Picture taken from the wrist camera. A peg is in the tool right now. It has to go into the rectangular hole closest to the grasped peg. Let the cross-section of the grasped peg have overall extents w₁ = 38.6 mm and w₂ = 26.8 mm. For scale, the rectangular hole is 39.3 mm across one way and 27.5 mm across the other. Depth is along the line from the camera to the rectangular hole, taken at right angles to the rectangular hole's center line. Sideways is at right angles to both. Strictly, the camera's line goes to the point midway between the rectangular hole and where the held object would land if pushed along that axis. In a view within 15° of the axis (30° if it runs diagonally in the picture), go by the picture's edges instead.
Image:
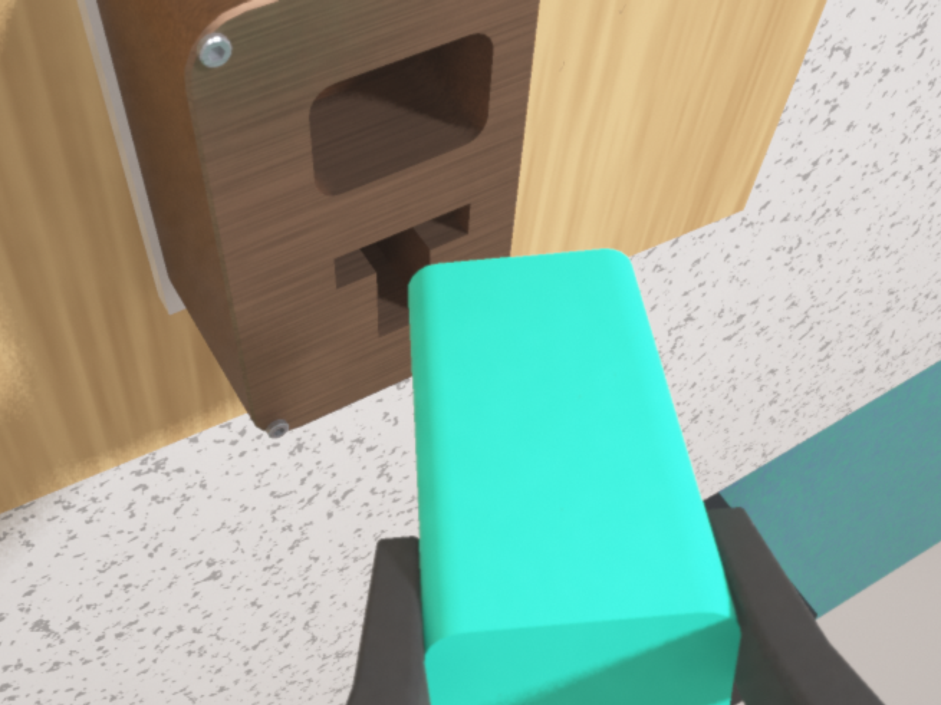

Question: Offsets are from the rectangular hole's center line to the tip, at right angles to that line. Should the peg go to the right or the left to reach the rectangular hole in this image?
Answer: The right
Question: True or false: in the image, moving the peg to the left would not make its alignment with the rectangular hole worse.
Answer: False
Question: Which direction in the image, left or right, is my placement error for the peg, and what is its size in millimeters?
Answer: Left, 6.0 mm
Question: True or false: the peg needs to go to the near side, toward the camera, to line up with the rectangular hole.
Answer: True
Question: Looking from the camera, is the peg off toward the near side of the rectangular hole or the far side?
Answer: Far side
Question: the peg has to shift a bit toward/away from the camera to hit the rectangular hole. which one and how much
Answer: toward, 3.9 mm
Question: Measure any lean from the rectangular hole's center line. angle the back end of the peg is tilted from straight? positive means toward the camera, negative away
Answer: +27°
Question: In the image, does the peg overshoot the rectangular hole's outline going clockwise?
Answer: No.
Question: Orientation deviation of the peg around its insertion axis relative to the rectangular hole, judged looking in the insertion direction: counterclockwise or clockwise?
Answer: counterclockwise
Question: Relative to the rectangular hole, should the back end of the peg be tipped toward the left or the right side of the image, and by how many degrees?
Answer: Toward the right side, 17 degrees
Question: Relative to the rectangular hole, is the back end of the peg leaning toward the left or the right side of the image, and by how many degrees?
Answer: Toward the left side, 17 degrees
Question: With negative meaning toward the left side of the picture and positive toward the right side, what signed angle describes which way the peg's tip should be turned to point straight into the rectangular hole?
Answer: -17°
